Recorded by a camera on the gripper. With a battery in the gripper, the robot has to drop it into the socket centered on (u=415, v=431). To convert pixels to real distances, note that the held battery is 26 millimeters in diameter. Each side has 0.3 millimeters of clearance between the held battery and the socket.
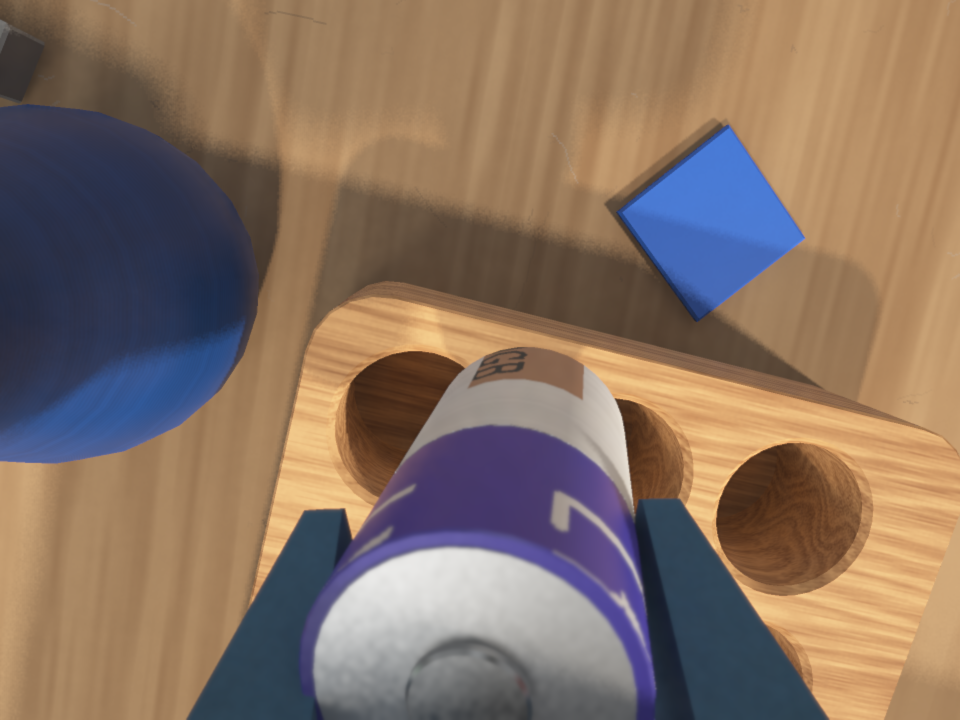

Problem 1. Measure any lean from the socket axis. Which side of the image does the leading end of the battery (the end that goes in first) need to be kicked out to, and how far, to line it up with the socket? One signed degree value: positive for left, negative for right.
12°
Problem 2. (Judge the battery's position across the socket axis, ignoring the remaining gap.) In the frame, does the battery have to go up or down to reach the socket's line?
It has to go down in the frame.
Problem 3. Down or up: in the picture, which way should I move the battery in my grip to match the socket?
down
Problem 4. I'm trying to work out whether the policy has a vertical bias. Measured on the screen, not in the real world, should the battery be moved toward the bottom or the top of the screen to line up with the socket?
Bottom
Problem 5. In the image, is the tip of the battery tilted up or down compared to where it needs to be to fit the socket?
up
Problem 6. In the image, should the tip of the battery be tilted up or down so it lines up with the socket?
down
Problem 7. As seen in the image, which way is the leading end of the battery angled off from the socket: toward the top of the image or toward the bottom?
top
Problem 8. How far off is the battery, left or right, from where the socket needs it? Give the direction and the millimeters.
15.9 mm right
